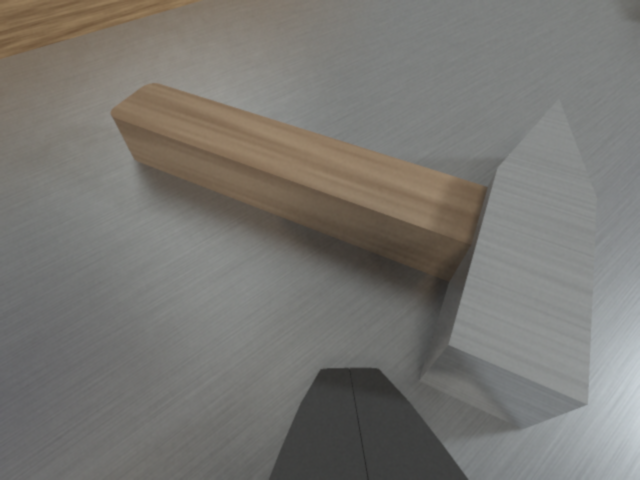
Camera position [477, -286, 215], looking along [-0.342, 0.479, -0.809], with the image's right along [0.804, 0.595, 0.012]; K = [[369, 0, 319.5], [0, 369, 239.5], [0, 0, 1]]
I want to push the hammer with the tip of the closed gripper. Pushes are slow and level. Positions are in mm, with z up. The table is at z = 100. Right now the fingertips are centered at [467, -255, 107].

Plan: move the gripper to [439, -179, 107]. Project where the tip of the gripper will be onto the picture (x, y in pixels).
[396, 180]

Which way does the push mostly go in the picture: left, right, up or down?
up

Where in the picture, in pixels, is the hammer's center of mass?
[494, 245]

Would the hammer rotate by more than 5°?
Yes
